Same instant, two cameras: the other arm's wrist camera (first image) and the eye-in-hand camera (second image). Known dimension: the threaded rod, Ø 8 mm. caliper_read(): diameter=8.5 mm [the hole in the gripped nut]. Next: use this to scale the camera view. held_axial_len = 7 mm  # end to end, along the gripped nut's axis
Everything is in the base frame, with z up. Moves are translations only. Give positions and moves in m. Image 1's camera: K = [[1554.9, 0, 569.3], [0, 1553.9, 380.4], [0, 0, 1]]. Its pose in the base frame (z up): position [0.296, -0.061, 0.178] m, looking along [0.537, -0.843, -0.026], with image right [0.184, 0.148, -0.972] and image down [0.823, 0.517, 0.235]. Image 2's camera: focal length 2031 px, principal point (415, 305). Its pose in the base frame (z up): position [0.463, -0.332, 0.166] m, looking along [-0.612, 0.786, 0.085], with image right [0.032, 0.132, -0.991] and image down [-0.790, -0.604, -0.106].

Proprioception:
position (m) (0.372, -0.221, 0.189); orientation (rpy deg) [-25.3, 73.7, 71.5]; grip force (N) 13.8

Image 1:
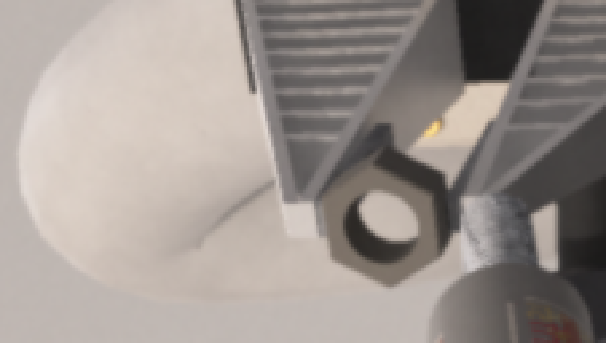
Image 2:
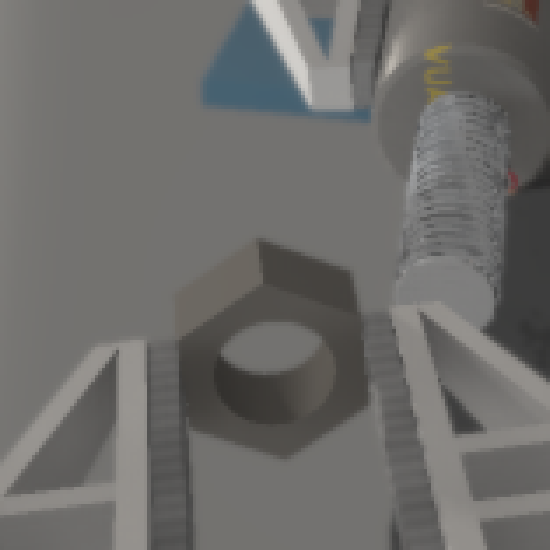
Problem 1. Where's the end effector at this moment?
(0.372, -0.221, 0.189)
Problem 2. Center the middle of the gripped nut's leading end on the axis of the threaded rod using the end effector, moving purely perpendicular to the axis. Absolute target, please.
(0.373, -0.220, 0.176)
